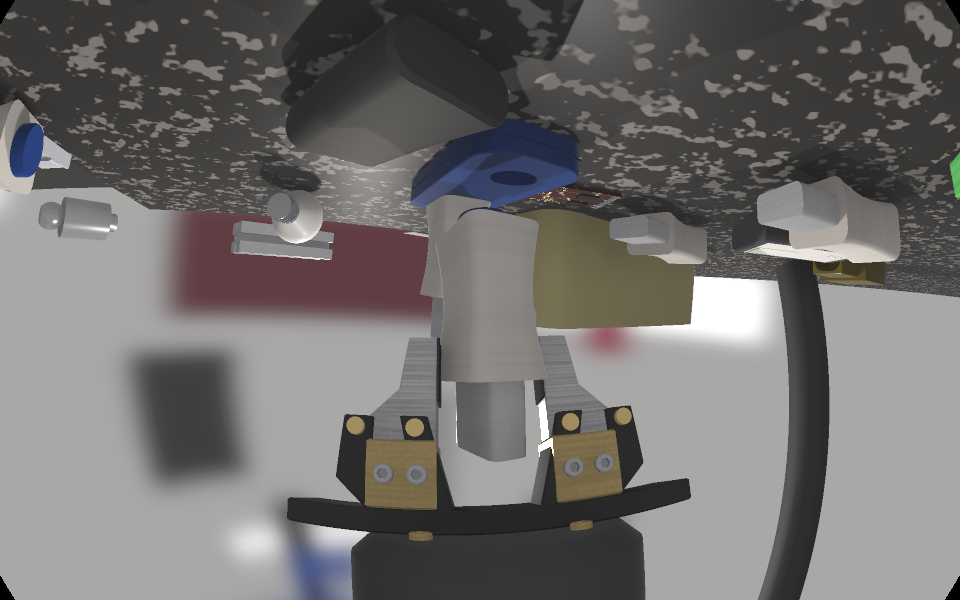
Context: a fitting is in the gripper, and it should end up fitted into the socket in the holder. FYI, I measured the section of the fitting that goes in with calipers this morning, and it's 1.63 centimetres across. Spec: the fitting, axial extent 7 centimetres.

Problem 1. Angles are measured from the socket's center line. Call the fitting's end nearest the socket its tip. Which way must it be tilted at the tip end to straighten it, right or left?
right

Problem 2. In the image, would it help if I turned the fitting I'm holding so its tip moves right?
Yes

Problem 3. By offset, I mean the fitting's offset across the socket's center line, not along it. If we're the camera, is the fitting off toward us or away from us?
toward us

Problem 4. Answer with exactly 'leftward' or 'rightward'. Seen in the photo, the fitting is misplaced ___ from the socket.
leftward

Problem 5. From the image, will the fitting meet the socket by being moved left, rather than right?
No

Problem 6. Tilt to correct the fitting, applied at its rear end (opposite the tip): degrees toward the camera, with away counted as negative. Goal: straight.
-15°
